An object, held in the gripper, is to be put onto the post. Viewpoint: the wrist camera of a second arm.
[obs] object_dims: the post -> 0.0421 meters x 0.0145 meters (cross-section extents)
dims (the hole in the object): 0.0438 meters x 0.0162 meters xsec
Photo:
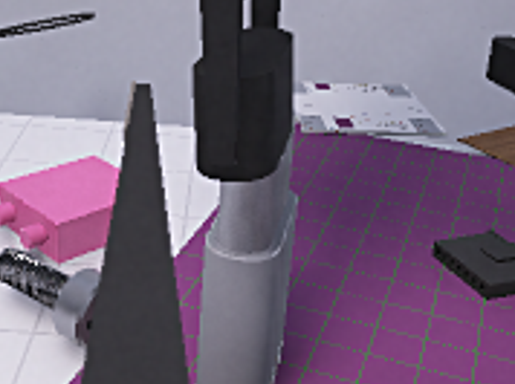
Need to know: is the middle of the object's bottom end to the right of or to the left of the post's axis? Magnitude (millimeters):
left, 3.2 mm
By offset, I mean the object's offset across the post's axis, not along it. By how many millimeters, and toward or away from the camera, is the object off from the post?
8.5 mm toward the camera.
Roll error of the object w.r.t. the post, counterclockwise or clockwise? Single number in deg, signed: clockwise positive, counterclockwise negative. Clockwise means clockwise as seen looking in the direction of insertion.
0
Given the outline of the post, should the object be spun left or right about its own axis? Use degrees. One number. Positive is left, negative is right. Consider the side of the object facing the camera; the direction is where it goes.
0
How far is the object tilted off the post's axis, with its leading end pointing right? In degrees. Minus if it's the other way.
5
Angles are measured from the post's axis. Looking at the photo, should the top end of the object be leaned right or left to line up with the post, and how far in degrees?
Right, 5°
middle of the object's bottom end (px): [247, 145]
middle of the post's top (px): [260, 142]
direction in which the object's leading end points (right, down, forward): [0.04, 0.94, 0.33]
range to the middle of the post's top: 23.4 cm
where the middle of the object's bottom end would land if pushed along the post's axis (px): [247, 153]
